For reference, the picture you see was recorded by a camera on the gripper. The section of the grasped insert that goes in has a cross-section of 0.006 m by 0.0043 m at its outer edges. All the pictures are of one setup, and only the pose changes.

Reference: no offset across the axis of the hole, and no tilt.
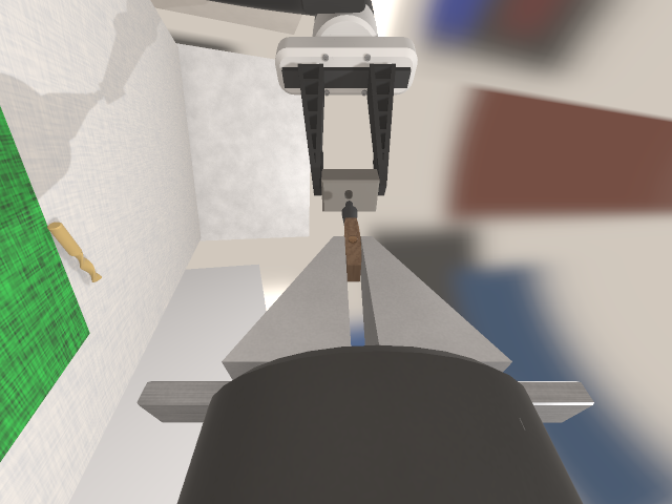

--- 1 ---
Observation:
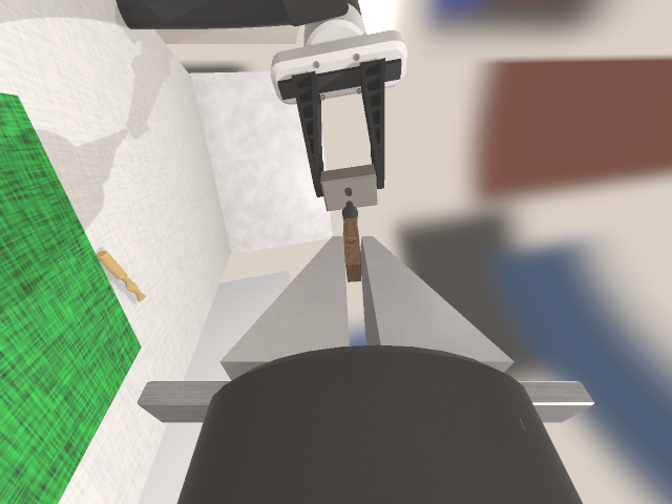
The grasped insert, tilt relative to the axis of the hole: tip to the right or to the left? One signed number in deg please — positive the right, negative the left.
0

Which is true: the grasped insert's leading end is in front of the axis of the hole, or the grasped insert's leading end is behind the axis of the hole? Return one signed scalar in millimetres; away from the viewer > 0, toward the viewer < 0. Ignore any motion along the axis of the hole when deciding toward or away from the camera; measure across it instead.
-2.1

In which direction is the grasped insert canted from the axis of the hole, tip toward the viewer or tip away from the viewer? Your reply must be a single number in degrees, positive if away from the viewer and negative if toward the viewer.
0

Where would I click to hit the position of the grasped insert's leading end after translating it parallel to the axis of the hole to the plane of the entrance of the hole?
[348, 189]

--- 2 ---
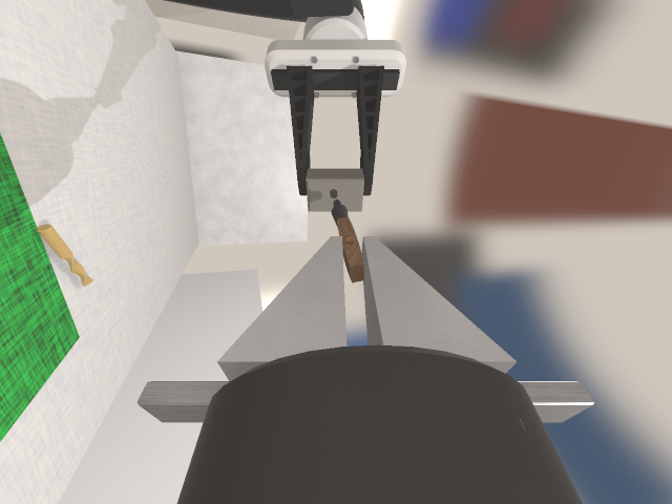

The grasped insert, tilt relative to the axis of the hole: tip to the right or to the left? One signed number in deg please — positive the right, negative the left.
-9

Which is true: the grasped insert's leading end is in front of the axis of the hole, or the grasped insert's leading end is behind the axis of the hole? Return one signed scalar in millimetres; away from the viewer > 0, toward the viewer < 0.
0.2

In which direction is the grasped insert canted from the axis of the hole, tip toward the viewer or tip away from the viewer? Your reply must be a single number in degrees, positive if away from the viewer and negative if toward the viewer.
-3

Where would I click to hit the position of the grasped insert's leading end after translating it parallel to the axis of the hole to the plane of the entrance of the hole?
[336, 194]

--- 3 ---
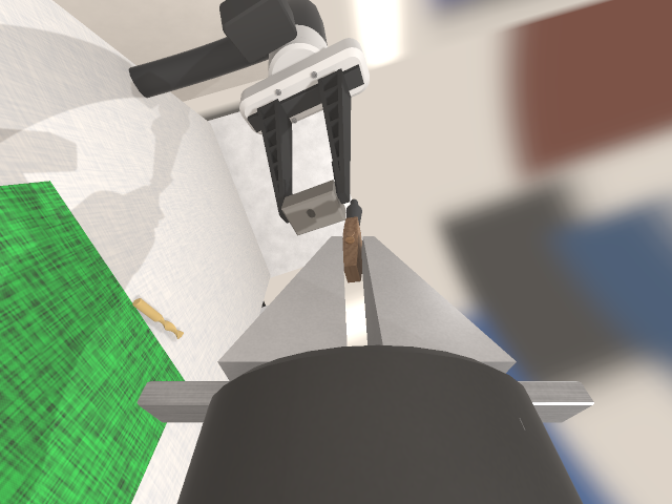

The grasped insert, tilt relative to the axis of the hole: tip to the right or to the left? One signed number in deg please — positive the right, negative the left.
3

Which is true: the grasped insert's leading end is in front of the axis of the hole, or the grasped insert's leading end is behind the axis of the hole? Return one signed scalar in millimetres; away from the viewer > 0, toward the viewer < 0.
-12.5

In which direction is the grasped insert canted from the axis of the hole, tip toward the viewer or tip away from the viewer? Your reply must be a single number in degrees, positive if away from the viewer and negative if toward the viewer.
-4

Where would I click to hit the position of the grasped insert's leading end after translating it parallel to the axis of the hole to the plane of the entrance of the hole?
[354, 197]

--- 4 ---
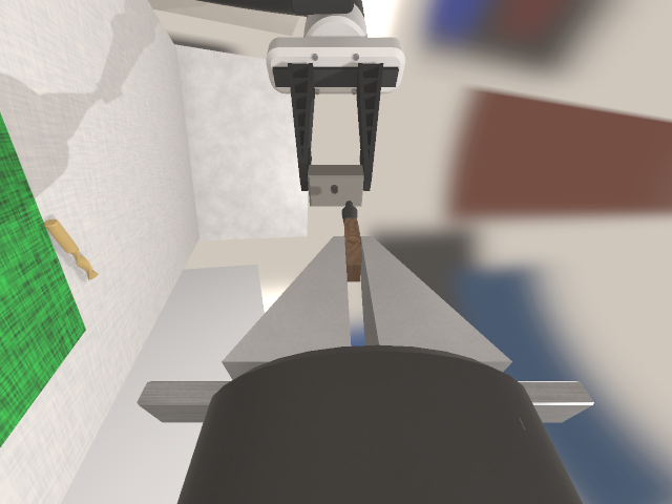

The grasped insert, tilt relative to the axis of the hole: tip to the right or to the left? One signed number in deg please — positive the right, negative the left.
0

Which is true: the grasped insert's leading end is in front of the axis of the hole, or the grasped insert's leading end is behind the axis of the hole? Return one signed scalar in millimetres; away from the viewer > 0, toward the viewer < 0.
0.4

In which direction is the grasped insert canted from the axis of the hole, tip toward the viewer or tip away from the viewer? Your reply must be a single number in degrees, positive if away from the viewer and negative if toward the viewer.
0

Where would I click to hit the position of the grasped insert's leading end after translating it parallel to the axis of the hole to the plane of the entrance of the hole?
[348, 189]
